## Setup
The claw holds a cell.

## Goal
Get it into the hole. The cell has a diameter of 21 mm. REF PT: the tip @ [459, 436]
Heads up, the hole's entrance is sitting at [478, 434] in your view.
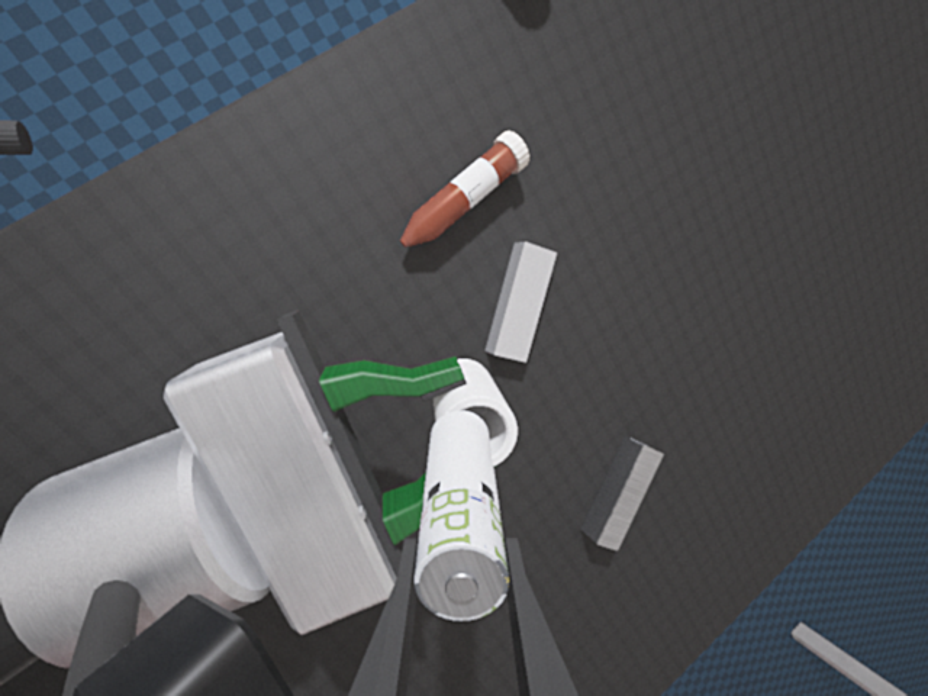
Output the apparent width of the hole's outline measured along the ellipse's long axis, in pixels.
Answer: 59
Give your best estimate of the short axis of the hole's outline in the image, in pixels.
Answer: 54
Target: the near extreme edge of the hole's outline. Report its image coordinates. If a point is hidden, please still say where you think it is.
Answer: [470, 407]
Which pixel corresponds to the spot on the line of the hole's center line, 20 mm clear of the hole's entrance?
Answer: [486, 458]
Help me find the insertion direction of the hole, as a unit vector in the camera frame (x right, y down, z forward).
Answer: [-0.09, -0.23, 0.97]
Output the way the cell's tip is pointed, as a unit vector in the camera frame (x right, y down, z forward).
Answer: [0.01, -0.29, 0.96]
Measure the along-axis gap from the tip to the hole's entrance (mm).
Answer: 2
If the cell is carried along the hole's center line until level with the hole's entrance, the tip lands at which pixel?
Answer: [459, 434]
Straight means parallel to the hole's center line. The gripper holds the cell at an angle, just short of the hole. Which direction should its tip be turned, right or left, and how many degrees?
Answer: Left, 6 degrees
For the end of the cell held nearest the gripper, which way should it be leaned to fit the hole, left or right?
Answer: right
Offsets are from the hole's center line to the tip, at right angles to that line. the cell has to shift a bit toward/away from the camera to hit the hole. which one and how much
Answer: away, 2 mm
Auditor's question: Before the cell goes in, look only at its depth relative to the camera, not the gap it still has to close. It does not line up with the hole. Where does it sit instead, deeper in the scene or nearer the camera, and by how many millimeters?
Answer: Nearer the camera, 2 mm
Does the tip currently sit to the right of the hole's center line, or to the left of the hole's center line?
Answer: left
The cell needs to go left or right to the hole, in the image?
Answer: Right
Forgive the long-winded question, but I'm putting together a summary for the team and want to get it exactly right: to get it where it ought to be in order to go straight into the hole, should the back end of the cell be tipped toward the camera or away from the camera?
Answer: Toward
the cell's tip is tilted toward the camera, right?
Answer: yes
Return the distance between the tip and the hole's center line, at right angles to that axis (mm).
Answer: 7
